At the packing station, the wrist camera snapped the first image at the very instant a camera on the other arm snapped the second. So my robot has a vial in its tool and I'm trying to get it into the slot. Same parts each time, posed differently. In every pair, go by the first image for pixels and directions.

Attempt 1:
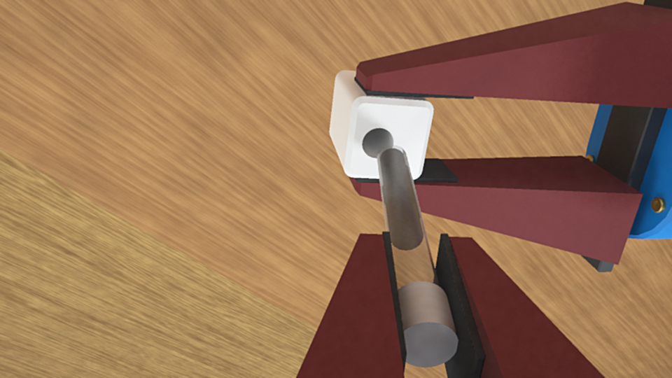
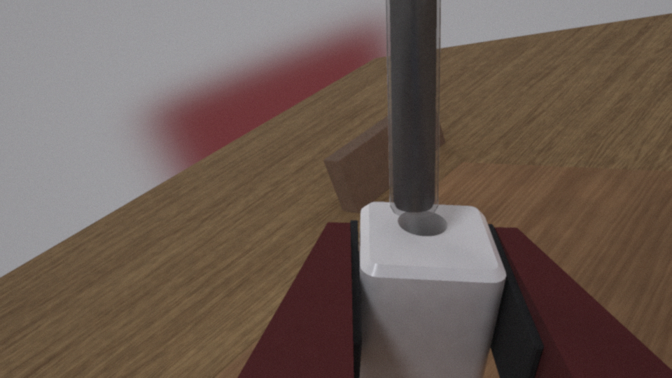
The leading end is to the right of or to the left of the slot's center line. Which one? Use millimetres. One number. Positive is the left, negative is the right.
-3
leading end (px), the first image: (391, 157)
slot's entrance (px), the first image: (377, 143)
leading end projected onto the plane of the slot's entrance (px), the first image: (388, 151)

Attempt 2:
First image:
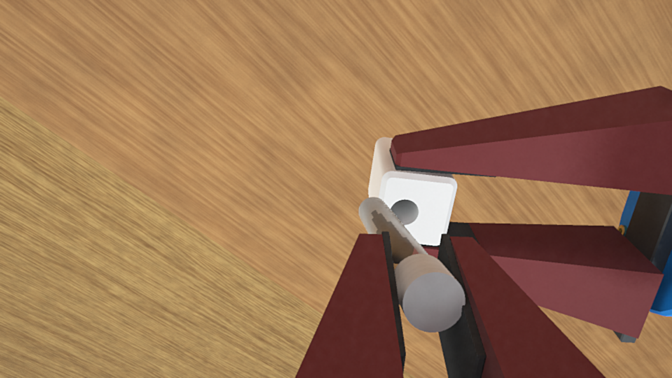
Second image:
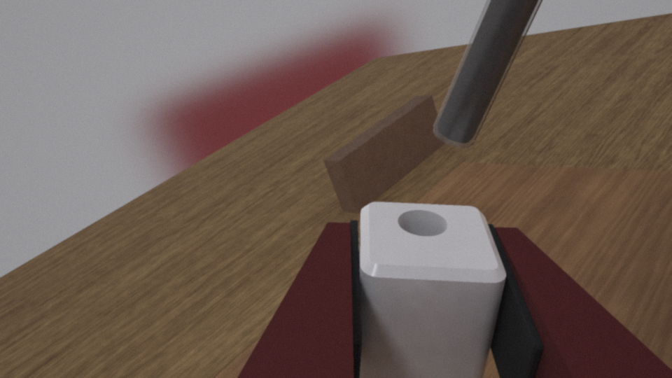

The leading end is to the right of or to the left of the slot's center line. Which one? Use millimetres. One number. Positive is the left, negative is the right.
9
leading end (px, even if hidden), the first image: (372, 210)
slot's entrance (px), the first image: (404, 212)
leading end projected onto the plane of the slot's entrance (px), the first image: (370, 192)

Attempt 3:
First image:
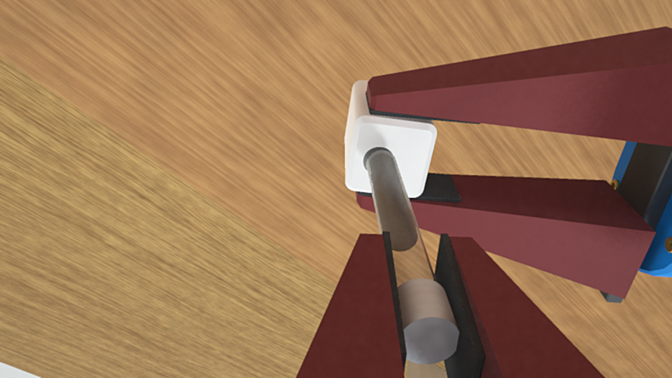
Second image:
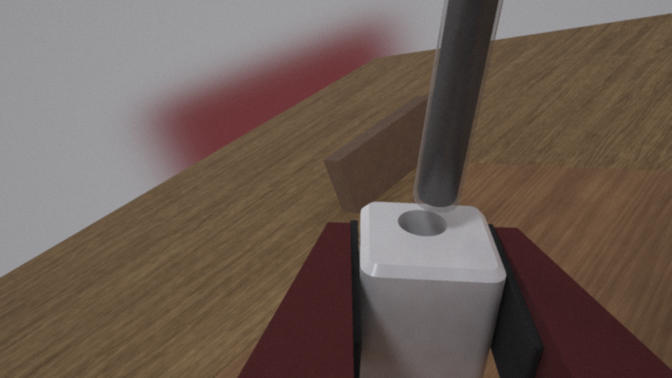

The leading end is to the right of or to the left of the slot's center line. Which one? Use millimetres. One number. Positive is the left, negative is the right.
-1
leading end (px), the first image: (381, 162)
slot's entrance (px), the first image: (378, 161)
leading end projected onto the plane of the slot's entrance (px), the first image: (379, 155)
